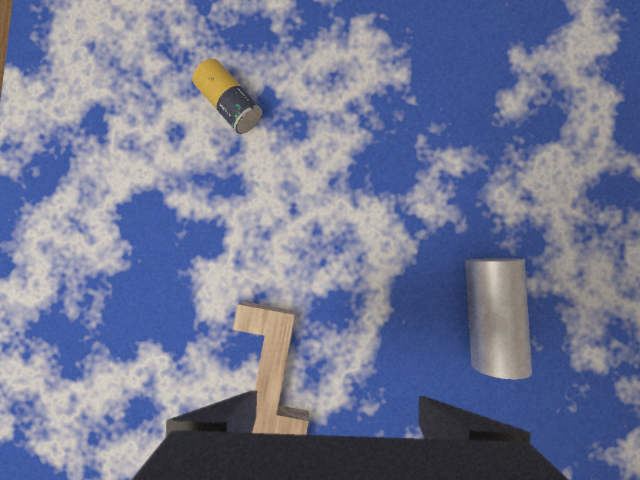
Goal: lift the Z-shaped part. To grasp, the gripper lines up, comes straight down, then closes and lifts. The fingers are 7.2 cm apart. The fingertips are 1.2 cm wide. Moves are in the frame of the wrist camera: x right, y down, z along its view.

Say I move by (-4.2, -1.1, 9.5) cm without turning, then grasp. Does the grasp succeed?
Yes
